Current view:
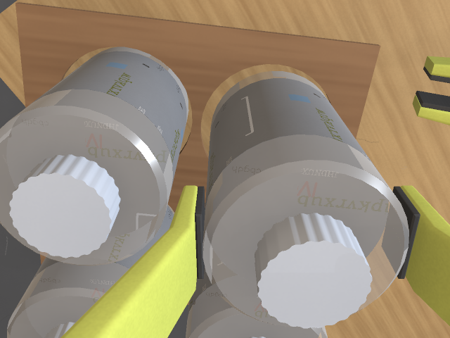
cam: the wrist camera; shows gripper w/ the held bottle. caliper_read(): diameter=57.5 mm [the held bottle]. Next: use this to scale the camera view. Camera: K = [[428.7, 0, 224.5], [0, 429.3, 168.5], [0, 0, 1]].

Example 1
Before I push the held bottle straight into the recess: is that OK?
Yes. It's lined up and straight, so guide it straight in.
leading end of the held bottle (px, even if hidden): (271, 130)
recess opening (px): (267, 131)
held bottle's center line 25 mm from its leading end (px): (277, 153)
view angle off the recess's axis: 22.1°
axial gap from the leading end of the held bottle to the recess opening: 1.3 mm
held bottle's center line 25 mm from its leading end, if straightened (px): (277, 152)
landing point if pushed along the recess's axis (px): (271, 129)
